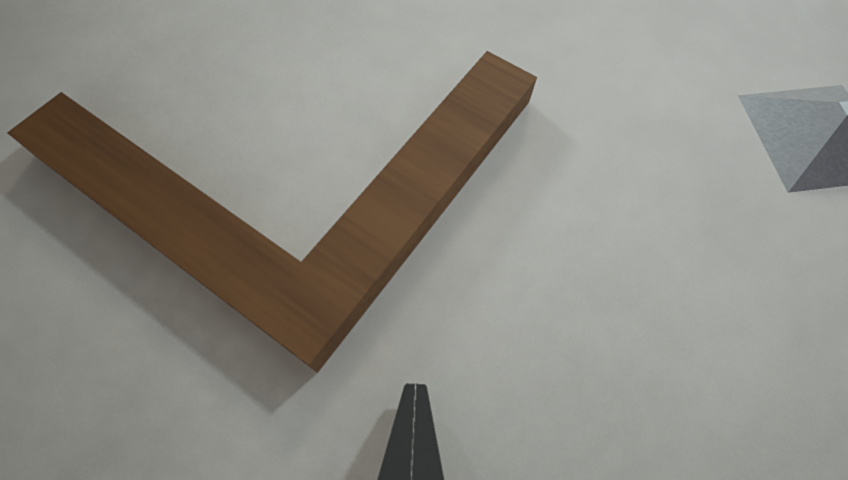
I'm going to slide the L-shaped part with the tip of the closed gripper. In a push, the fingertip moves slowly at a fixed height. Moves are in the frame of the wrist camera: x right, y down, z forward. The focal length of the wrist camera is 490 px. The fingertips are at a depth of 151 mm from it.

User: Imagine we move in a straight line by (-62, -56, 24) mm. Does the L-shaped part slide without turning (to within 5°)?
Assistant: No.
